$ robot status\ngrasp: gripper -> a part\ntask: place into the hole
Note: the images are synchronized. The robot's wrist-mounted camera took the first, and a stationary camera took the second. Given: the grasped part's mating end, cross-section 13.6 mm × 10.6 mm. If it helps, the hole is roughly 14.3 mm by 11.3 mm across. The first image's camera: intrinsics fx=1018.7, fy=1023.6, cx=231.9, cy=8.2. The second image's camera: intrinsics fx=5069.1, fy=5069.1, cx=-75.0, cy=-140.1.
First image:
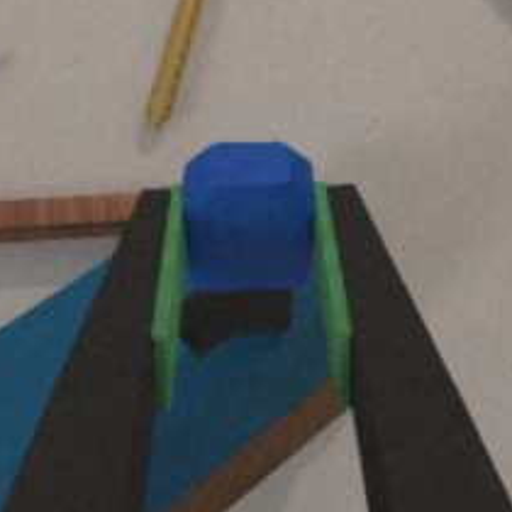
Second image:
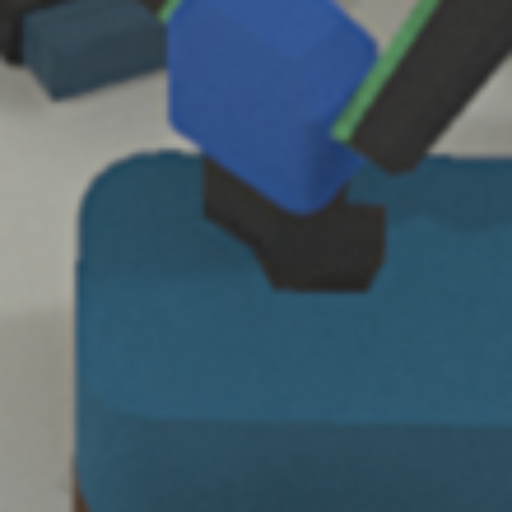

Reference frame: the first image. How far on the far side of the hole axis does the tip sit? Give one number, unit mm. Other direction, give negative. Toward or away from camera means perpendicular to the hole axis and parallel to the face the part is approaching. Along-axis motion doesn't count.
0.2
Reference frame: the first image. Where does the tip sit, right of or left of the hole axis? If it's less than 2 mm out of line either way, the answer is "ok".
Right
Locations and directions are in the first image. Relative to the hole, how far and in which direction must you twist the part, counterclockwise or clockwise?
Twist it 38.2° counterclockwise.
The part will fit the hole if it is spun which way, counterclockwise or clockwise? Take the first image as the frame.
counterclockwise
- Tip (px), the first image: (251, 306)
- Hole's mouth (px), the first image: (211, 313)
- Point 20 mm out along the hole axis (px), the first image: (206, 247)
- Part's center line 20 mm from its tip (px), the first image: (249, 239)
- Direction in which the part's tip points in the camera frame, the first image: [0.02, 0.74, 0.67]
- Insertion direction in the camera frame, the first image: [0.02, 0.74, 0.67]
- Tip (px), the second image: (266, 208)
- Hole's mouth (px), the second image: (320, 247)
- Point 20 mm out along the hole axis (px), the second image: (326, 148)
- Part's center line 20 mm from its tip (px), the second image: (270, 108)
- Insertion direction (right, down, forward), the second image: [0.03, 0.58, 0.81]
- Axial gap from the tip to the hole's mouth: 1.3 mm
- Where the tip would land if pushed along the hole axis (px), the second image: (266, 214)
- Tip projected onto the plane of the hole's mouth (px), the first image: (251, 310)
